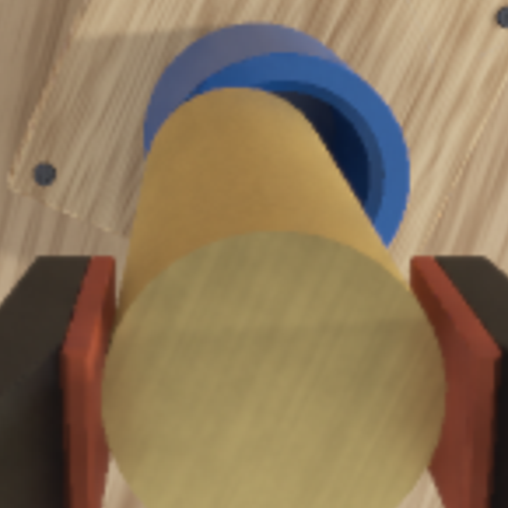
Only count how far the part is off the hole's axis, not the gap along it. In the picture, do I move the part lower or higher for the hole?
Move it lower in the picture.
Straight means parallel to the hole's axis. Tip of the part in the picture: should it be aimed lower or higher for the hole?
higher
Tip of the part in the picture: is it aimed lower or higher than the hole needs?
lower
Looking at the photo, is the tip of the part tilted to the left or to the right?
To the right.
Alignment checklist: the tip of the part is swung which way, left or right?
right
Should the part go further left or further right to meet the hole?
right
